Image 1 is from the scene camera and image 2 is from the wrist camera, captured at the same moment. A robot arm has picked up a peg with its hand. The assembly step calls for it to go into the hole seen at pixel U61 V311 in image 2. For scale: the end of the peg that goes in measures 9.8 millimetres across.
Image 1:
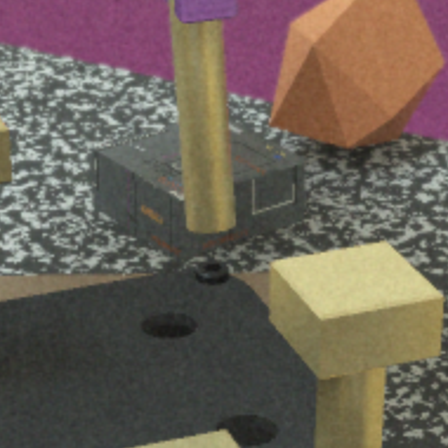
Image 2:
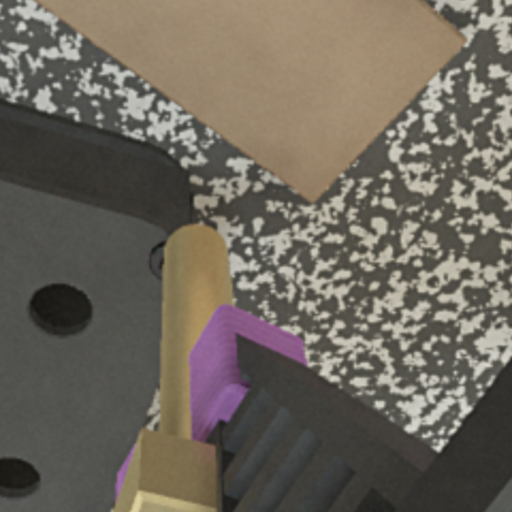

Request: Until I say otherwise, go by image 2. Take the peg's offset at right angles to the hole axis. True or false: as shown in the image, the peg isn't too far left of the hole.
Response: True
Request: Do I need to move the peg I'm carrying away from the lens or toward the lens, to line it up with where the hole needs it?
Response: I need to move it away from the lens.
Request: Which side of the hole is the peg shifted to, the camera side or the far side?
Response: The camera side, 18.8 mm.
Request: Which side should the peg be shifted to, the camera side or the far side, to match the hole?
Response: The far side, 18.8 mm.
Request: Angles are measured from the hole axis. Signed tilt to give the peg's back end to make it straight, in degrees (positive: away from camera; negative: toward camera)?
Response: +7.6°
